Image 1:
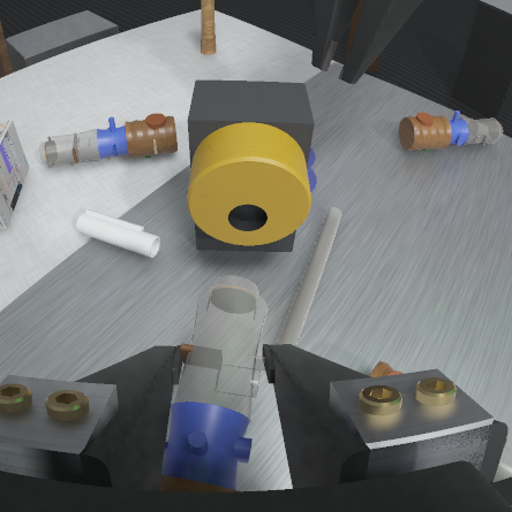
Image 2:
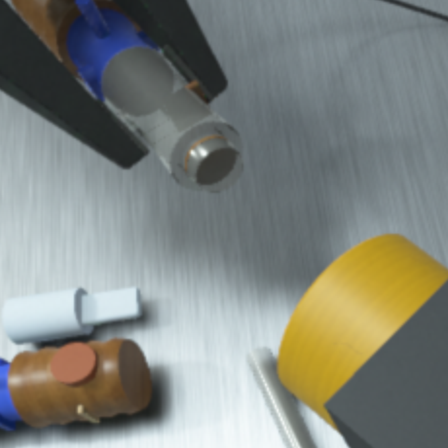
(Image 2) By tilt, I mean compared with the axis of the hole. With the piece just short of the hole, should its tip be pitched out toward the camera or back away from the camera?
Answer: Back away from the camera
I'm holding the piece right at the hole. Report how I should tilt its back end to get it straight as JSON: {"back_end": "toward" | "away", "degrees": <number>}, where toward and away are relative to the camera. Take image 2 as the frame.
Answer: {"back_end": "toward", "degrees": 3}
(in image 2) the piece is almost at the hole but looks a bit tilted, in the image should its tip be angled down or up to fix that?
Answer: its tip should be angled up.
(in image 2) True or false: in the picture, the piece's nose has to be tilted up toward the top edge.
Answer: True
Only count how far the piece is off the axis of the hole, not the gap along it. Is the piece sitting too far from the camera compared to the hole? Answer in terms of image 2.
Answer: No
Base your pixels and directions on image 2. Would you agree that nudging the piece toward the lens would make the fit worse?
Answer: Yes
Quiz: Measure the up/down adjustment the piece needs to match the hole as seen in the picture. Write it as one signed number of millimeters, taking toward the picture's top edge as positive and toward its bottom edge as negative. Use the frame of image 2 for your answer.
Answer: -10.1 mm
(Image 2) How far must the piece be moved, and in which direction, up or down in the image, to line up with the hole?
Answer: 10.1 mm down
